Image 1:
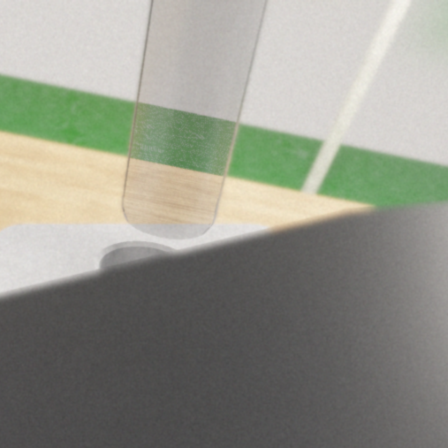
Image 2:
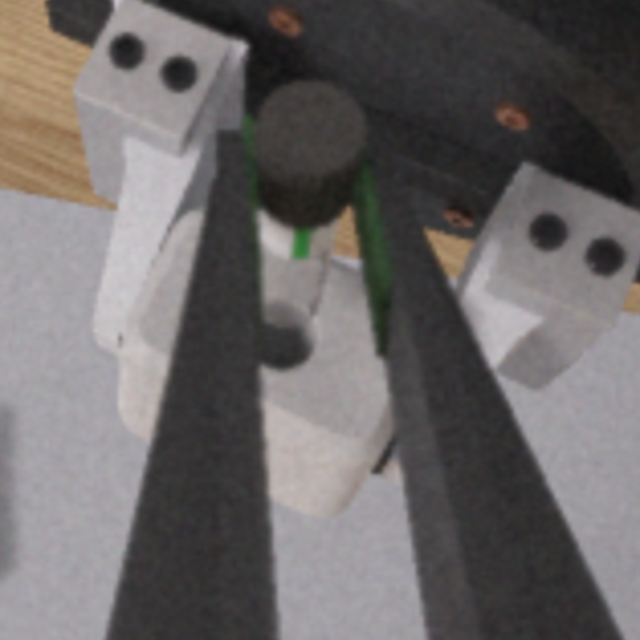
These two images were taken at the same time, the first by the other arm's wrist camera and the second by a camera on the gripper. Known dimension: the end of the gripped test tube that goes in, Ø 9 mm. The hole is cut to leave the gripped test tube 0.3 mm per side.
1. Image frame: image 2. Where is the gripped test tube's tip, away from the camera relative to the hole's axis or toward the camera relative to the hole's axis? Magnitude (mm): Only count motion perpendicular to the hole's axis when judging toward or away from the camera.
2.2 mm away

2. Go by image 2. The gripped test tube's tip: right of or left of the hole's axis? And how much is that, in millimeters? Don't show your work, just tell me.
0.8 mm left

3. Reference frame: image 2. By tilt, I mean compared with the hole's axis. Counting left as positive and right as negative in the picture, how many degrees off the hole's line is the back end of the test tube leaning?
3°

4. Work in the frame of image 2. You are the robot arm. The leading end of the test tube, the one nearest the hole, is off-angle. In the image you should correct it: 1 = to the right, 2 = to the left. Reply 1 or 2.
2

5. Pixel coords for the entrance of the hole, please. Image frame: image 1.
[144, 265]

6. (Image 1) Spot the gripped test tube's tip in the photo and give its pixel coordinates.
[165, 219]

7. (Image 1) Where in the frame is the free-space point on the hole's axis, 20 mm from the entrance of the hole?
[166, 72]

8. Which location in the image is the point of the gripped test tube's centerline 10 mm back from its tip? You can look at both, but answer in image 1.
[185, 117]

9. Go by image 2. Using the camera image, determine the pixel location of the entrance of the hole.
[281, 334]

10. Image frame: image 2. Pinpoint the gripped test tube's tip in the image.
[286, 298]

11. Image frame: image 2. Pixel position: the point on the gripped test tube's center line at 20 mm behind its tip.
[296, 230]

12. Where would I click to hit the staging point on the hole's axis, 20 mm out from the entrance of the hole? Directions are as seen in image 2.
[300, 274]

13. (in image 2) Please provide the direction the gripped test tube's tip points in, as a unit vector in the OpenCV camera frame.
[0.00, 0.46, 0.89]

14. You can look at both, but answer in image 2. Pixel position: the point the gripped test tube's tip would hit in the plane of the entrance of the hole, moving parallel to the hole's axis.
[280, 317]

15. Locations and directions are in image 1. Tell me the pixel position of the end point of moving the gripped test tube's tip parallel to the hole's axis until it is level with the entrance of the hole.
[158, 276]

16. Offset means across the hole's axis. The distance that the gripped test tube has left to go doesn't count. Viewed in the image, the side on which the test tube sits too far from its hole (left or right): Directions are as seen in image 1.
Right

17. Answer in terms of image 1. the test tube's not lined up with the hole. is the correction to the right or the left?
to the left
